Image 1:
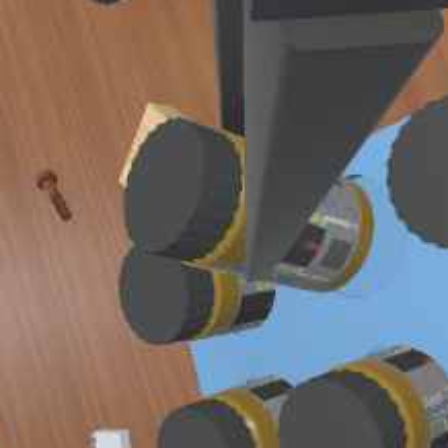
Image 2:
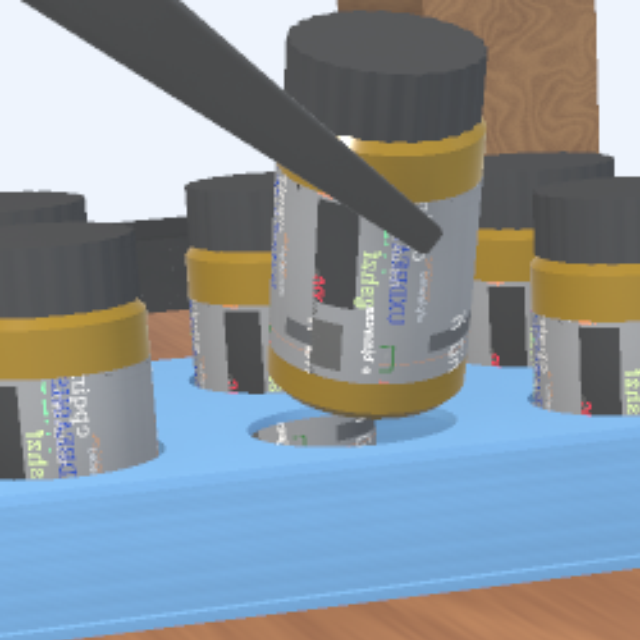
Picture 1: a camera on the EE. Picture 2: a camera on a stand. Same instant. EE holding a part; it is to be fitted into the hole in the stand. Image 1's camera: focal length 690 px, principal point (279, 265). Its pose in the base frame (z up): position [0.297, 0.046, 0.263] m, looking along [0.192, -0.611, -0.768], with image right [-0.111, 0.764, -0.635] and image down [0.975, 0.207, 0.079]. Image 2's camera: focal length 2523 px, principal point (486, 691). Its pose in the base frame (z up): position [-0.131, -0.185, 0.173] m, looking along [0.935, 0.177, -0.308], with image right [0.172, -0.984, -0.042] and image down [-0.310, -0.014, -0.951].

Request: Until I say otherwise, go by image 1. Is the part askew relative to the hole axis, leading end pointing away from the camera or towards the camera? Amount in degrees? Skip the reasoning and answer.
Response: 6.2 degrees towards
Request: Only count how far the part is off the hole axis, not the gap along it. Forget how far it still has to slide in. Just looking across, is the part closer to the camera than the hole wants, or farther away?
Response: farther away
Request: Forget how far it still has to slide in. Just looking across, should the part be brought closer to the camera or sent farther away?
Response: closer
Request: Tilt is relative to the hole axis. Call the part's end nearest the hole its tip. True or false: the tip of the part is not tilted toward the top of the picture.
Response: True
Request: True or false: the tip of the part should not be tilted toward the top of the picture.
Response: False
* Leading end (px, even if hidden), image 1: (331, 235)
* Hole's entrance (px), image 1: (354, 236)
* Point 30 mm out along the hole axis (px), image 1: (297, 241)
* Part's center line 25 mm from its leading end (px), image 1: (274, 218)
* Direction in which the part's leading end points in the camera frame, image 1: [0.71, 0.17, 0.68]
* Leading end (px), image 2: (365, 380)
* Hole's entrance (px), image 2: (352, 424)
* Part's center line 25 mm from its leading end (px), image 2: (373, 256)
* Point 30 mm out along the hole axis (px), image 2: (342, 265)
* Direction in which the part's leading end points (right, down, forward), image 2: [-0.08, 0.85, 0.53]
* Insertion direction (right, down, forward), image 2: [0.04, 0.95, 0.31]
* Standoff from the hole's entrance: 8.4 mm
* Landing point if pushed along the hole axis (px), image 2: (368, 424)
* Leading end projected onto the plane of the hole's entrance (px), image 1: (346, 234)
